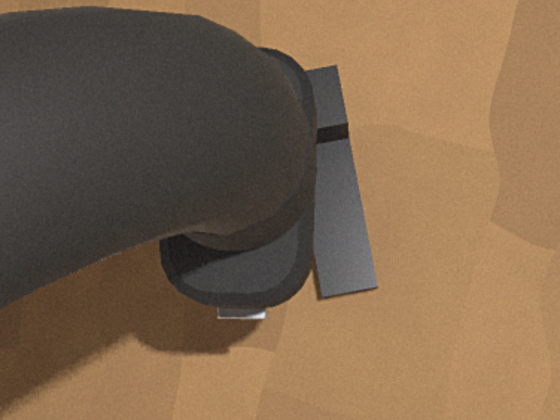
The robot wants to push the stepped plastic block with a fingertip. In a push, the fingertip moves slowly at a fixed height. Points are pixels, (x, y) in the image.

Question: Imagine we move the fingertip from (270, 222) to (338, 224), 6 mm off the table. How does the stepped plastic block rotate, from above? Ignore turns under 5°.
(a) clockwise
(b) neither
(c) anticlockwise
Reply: c
